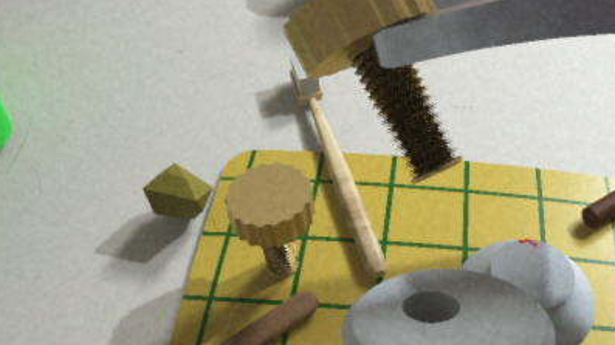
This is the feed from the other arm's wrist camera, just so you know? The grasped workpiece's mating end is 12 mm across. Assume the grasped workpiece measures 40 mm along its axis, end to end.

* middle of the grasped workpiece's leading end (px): (437, 172)
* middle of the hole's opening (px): (431, 306)
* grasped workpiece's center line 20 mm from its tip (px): (393, 83)
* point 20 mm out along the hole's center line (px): (432, 225)
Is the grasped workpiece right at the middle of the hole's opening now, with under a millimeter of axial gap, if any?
no
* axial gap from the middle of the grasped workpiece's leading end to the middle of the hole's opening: 31 mm
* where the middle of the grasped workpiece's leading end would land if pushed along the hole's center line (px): (435, 303)
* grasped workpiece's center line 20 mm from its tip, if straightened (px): (439, 75)
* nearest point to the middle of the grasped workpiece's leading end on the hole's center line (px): (433, 174)
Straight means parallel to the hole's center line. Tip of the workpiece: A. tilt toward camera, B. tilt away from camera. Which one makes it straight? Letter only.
B
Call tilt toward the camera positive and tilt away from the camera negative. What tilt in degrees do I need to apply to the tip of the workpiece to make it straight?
-18°
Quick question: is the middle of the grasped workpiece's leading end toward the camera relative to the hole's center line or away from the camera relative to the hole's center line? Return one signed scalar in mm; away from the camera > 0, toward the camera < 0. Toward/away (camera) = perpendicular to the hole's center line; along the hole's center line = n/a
1
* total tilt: 32 degrees
